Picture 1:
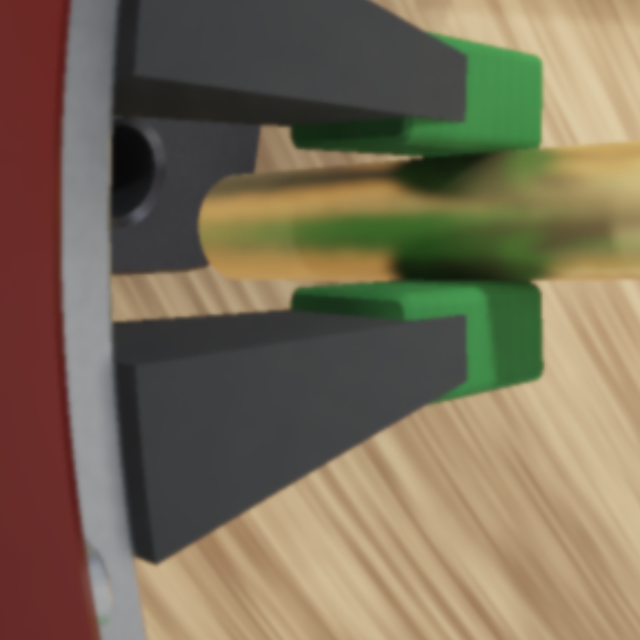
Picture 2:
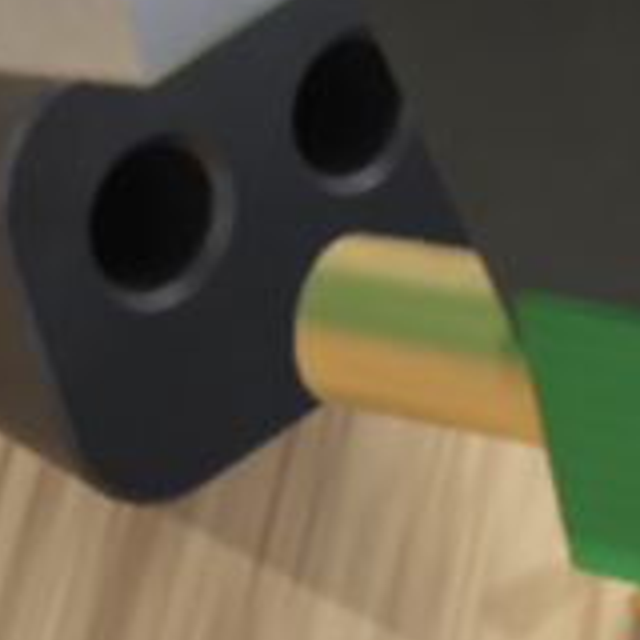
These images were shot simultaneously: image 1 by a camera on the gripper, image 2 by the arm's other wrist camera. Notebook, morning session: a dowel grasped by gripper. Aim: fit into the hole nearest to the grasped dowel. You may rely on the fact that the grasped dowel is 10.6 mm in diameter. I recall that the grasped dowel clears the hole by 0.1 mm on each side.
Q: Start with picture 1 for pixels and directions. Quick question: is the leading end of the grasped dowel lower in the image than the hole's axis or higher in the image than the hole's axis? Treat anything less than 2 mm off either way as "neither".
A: neither

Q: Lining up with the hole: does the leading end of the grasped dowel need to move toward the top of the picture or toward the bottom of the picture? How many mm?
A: Up, 1.3 mm

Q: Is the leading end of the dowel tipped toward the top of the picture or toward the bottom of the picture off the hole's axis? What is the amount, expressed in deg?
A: Down, 13°

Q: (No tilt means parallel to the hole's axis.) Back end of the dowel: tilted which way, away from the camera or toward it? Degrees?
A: Toward the camera, 3°

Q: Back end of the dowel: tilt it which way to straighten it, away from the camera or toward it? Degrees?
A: Away from the camera, 3°

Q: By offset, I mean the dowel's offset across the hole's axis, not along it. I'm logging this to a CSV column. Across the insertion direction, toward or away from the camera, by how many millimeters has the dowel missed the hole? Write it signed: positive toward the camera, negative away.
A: -0.8

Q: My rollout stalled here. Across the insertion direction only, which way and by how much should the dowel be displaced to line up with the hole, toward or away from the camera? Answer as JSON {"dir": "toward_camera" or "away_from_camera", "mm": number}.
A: {"dir": "toward_camera", "mm": 0.8}

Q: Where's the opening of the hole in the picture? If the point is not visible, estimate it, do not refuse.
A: [123, 172]

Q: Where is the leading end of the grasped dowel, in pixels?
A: [238, 227]

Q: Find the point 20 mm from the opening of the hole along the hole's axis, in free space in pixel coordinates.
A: [216, 205]

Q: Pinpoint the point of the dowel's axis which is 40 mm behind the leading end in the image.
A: [544, 214]

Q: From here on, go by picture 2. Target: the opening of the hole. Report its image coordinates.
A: [160, 221]

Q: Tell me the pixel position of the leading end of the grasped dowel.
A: [350, 320]

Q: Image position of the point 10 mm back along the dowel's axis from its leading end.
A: [482, 343]

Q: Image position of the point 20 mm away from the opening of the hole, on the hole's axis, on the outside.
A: [331, 287]

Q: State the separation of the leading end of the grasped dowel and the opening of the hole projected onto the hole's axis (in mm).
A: 23.7 mm

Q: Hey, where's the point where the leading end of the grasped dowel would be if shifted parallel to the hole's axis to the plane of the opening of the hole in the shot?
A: [145, 237]

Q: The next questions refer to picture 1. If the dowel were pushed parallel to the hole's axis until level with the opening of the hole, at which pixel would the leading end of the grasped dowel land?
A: [125, 185]
